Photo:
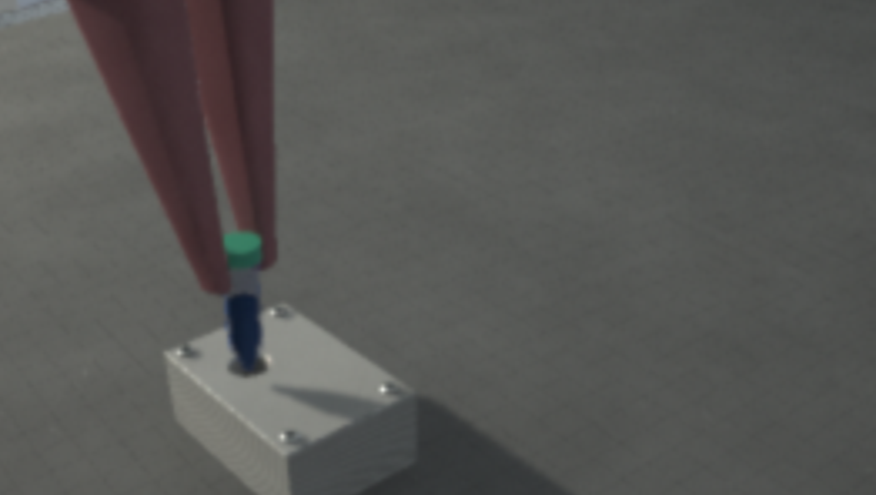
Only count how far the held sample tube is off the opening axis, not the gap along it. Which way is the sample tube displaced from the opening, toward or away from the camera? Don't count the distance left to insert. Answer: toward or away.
toward
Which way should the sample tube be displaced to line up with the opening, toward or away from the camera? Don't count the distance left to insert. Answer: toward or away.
away
